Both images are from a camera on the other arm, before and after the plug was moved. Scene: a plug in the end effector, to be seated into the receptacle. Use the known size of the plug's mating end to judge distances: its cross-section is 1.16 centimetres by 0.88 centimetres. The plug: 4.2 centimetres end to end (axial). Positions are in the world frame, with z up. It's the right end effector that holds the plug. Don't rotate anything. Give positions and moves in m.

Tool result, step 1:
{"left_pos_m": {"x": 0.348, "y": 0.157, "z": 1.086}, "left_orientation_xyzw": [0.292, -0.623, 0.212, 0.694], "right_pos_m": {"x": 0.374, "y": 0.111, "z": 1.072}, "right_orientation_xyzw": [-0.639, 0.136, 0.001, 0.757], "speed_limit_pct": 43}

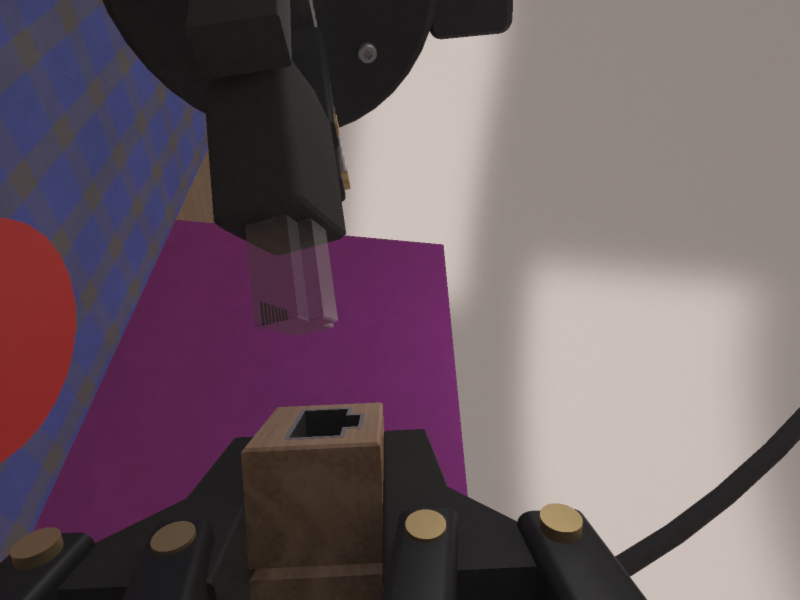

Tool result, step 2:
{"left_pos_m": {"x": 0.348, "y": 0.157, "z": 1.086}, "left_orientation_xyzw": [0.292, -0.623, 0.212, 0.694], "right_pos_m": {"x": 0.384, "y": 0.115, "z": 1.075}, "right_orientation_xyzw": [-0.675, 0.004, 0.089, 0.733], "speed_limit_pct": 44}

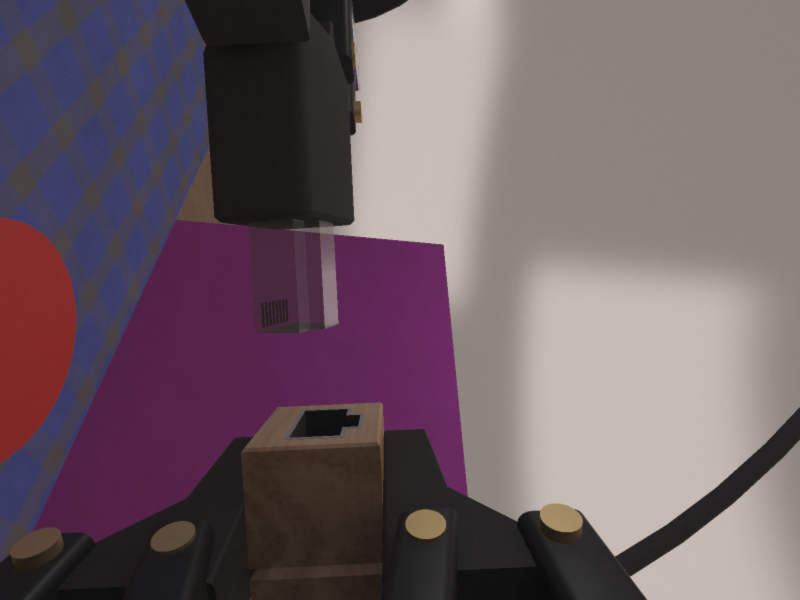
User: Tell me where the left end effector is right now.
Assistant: {"x": 0.348, "y": 0.157, "z": 1.086}
